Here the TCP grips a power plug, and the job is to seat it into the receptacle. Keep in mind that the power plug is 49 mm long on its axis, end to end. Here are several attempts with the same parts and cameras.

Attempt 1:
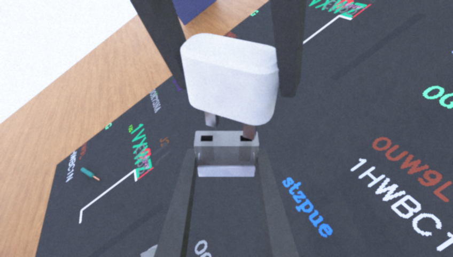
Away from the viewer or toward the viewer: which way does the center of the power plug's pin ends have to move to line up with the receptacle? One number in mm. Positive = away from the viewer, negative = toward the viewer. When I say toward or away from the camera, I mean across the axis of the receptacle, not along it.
-2.4
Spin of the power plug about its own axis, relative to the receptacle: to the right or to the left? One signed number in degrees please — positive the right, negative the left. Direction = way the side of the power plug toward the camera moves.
-24
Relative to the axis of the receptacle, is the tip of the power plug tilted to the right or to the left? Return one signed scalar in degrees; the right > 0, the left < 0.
1
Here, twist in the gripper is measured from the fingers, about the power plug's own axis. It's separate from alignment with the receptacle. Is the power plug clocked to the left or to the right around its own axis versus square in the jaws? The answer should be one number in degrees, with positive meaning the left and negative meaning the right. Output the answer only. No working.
0
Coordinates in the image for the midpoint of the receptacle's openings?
x=226, y=138
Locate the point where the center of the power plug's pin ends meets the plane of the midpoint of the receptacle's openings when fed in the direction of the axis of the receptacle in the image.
x=230, y=135
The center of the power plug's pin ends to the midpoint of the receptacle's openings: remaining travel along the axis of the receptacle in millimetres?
3.9 mm

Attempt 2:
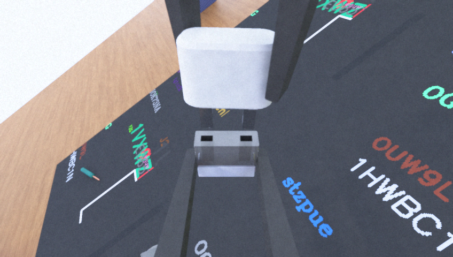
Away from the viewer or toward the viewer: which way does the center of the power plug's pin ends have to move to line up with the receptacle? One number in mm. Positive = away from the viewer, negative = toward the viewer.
-2.1
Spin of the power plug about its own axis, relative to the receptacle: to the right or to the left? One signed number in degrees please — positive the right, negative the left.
-2
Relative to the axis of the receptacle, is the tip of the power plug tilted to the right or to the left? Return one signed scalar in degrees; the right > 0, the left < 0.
-1
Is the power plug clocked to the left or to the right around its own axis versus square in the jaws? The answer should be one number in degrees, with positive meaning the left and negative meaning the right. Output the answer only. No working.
-31
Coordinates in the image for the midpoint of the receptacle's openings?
x=226, y=138
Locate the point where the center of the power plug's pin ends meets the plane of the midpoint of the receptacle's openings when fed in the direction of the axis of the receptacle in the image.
x=227, y=135
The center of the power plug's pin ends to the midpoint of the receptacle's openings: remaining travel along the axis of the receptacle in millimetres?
7.3 mm

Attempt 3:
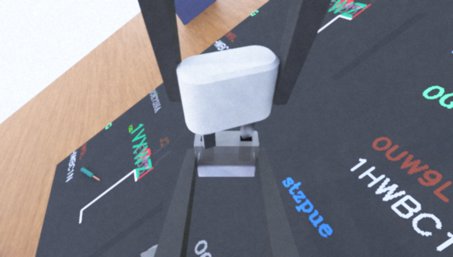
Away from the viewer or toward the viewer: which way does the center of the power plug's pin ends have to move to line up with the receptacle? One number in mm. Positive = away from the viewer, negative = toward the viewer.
1.7
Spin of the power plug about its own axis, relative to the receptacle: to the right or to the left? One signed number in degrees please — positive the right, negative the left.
20
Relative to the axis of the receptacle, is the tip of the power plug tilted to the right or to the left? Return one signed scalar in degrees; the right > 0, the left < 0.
0
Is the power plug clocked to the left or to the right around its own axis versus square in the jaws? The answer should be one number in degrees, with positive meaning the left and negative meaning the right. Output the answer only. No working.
-20
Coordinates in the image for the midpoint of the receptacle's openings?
x=226, y=138
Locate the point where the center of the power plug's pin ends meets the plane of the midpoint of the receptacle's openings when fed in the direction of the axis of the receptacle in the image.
x=228, y=140
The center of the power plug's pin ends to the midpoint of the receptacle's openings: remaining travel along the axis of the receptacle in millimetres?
0.2 mm

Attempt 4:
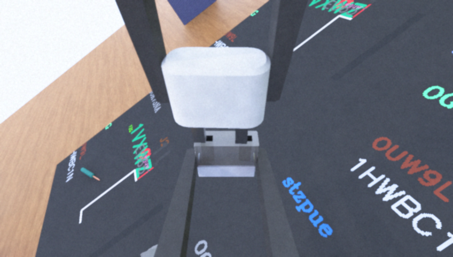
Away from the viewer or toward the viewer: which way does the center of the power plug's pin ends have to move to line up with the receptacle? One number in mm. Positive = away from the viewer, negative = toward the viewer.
4.3
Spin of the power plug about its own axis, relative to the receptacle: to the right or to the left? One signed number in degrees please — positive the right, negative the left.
-3
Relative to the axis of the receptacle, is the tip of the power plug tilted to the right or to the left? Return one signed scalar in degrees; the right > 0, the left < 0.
1
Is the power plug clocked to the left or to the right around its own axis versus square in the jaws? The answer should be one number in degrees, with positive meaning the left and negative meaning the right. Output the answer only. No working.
3
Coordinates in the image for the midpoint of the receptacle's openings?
x=226, y=138
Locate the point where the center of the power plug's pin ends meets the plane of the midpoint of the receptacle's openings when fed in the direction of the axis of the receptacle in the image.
x=220, y=144
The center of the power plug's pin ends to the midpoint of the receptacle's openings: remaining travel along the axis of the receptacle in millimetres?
2.7 mm

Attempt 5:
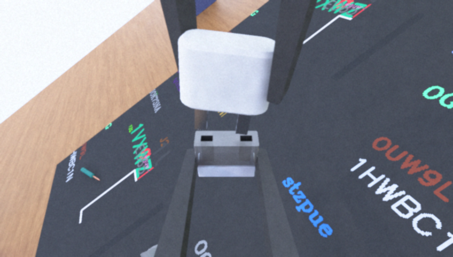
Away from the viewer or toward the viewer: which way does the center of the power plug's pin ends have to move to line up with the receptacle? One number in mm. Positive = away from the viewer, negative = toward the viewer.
-0.9
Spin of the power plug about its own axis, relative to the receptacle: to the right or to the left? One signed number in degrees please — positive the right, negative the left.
-4
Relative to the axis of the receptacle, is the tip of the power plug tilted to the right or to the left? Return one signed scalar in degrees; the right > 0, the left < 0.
-6
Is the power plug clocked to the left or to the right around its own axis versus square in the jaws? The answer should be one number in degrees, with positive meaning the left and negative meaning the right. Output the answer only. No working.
-26
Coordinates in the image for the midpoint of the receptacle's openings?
x=226, y=138
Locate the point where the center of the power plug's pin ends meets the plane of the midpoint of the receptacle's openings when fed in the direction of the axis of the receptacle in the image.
x=221, y=137
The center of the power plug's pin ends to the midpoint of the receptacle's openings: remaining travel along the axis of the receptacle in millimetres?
5.7 mm

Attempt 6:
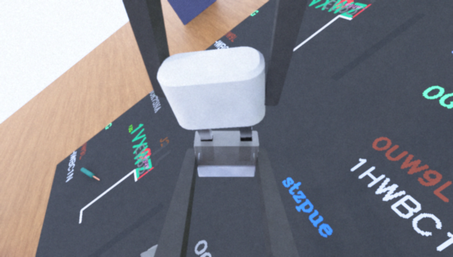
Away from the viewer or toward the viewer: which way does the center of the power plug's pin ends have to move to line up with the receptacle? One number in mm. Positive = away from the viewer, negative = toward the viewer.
0.0
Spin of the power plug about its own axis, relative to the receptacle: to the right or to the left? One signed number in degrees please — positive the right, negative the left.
-2
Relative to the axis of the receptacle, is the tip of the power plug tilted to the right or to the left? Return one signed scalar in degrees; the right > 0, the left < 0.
8
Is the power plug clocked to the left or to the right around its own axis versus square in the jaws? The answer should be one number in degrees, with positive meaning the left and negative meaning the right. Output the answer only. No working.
-6
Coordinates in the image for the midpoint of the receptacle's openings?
x=226, y=138
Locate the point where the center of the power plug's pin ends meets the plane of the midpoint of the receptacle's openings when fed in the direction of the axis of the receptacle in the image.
x=226, y=138
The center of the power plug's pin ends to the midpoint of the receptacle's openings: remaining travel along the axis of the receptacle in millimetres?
2.2 mm

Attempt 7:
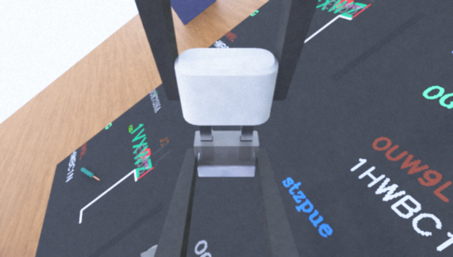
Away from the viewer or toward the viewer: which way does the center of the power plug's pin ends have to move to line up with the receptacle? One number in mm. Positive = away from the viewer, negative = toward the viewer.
0.0
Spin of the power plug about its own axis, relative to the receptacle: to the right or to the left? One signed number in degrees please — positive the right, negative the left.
0
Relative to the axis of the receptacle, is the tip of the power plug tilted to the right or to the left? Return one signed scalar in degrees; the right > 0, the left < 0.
0
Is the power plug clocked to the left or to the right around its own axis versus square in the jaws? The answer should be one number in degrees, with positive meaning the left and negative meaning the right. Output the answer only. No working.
0
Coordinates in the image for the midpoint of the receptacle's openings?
x=226, y=138
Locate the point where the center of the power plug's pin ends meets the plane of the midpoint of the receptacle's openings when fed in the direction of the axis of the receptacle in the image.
x=226, y=138
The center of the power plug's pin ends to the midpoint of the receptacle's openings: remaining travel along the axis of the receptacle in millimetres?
0.1 mm

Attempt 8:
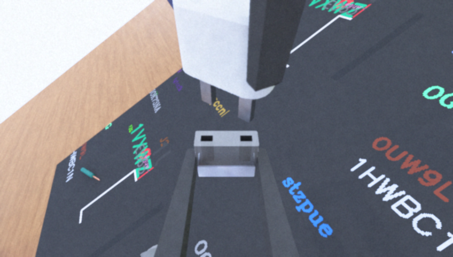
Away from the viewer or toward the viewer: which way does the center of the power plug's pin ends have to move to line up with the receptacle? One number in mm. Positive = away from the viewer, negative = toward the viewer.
0.1
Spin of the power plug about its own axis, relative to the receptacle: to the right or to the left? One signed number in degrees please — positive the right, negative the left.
-35
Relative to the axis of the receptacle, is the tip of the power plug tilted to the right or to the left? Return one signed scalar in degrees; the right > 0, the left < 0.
0
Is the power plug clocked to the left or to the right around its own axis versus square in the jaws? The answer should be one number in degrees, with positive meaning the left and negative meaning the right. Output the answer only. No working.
-28
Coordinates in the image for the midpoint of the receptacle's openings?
x=226, y=138
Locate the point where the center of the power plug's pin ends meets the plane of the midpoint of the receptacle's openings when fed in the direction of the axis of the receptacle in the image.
x=226, y=138
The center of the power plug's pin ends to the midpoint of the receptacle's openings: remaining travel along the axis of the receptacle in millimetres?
21.4 mm
